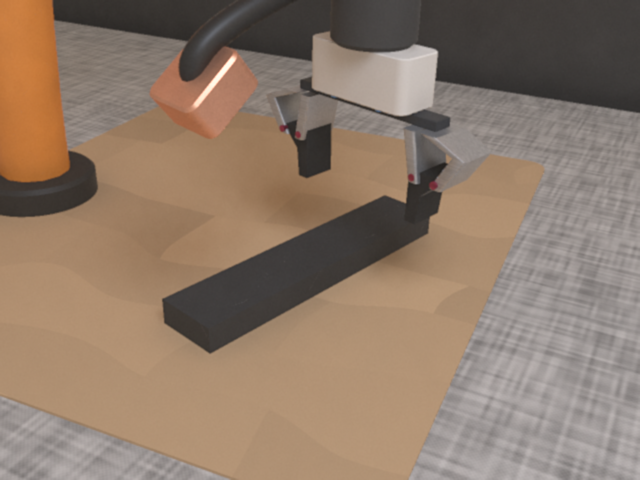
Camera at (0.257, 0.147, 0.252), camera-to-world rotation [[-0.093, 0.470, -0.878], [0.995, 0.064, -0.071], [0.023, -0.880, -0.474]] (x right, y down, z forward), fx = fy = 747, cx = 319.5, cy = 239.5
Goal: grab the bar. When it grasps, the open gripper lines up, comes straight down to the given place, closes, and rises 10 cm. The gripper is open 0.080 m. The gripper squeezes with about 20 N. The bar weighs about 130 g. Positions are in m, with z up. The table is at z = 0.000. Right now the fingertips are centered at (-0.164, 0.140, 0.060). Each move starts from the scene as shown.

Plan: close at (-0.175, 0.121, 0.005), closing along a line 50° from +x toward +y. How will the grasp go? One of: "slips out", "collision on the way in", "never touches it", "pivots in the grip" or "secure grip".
secure grip

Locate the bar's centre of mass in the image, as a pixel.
(310, 262)

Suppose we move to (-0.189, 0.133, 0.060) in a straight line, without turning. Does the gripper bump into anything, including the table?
No.

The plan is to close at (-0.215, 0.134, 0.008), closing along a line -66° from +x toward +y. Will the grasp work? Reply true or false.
false

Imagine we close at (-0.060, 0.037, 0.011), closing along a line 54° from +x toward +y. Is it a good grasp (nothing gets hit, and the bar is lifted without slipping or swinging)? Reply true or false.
false

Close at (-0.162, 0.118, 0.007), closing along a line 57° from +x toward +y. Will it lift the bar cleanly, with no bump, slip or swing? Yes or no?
Yes

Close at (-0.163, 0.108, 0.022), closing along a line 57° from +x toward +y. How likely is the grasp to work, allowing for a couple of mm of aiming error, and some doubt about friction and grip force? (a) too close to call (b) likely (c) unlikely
c

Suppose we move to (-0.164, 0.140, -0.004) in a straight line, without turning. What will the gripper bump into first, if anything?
The bar
